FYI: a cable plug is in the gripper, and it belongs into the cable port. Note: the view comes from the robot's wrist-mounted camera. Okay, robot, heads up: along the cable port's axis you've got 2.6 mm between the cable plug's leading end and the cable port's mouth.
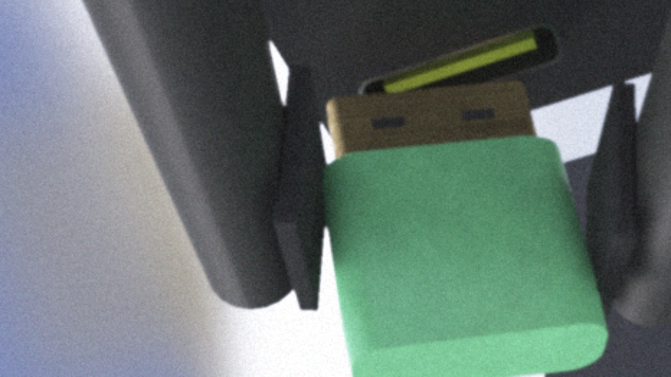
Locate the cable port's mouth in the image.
[460, 71]
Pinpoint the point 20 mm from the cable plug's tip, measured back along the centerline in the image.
[455, 241]
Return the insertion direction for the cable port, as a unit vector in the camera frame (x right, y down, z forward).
[-0.12, -0.82, 0.57]
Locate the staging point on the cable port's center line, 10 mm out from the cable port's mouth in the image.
[468, 133]
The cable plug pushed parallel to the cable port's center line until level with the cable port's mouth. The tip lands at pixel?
[424, 87]
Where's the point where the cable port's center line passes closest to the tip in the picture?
[462, 87]
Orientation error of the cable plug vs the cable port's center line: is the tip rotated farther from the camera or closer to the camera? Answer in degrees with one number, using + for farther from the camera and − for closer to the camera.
-5
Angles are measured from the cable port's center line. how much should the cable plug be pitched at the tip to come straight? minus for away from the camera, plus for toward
-5°
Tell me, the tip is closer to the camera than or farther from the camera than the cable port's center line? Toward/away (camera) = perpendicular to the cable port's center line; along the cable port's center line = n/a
Farther
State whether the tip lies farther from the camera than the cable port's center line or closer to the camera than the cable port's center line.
Farther
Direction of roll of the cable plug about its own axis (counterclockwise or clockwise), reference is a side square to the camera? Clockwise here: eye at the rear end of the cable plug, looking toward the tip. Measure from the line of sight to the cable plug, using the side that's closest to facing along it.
Clockwise
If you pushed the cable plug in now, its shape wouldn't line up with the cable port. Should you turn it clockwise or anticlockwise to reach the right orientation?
Turn it anticlockwise.
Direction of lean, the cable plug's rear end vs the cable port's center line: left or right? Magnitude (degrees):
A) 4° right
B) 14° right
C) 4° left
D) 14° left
A
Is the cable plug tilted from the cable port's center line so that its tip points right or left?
Left
